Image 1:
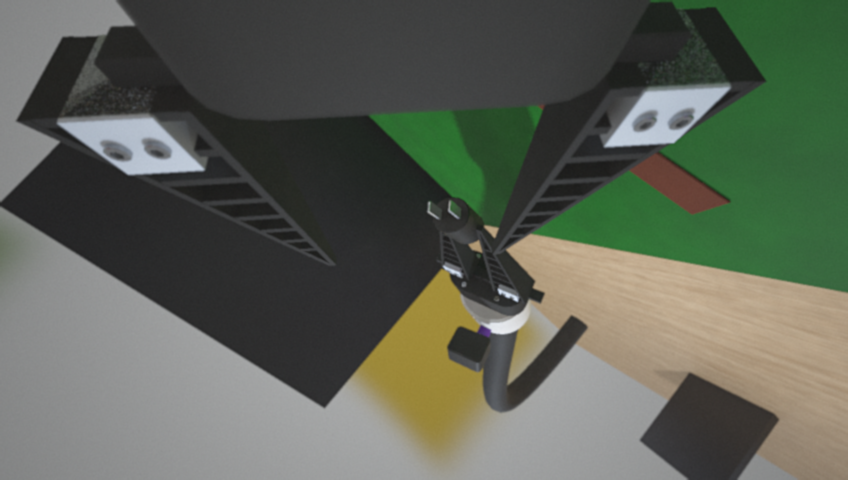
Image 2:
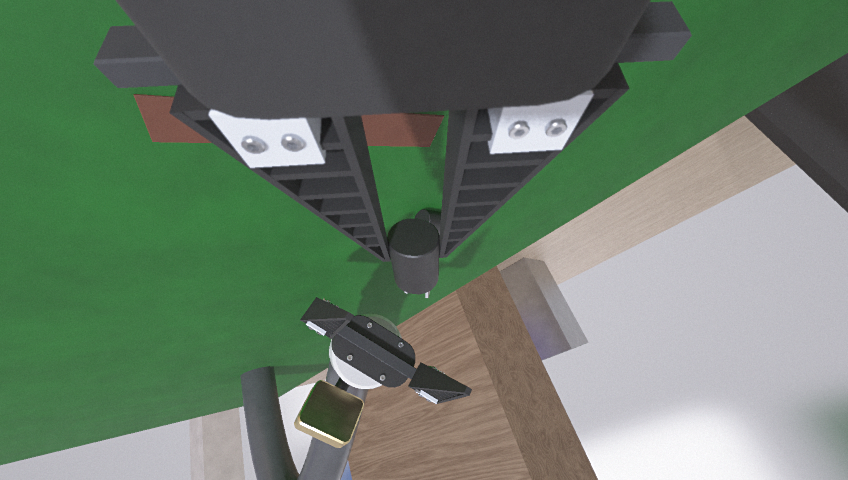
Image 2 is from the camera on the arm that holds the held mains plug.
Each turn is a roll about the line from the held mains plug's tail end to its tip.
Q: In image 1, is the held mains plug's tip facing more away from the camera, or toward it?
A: Toward
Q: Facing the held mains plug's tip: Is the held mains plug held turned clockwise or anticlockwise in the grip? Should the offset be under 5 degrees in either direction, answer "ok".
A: Anticlockwise
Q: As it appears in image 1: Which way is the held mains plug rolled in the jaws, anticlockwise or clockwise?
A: Anticlockwise
